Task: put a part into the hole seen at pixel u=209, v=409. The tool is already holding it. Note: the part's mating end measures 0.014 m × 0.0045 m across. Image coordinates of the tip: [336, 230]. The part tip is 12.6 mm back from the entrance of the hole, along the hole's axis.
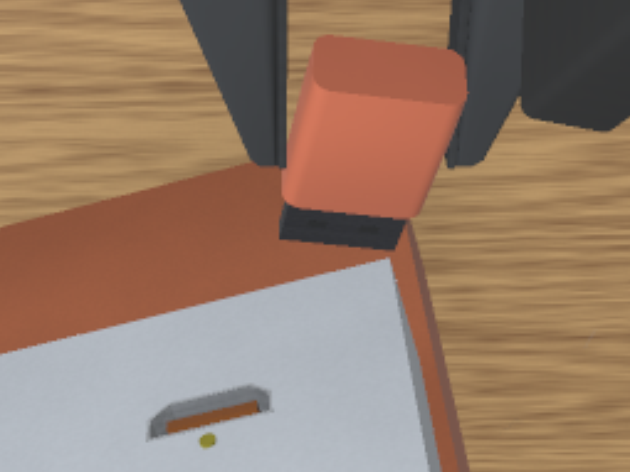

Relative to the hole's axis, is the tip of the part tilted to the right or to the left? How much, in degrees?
left, 18°

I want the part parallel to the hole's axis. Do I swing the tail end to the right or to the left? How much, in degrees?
left, 18°

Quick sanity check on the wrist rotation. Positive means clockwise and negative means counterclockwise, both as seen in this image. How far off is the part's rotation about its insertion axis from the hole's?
4°

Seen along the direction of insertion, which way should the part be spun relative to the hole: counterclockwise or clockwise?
It should be spun counterclockwise.

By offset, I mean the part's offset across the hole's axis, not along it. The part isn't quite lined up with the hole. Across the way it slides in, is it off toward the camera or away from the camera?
away

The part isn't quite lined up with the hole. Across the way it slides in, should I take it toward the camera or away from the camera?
toward

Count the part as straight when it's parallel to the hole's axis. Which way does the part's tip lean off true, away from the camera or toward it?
Away

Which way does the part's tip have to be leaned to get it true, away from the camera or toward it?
Toward

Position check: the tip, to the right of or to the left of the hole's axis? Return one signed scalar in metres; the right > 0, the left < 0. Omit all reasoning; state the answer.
+0.021
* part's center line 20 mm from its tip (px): [370, 129]
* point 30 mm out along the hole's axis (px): [126, 204]
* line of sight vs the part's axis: 35°
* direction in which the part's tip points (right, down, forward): [-0.15, 0.63, 0.76]
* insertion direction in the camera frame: [0.27, 0.85, 0.44]
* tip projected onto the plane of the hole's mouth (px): [361, 311]
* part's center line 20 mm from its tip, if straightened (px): [292, 89]
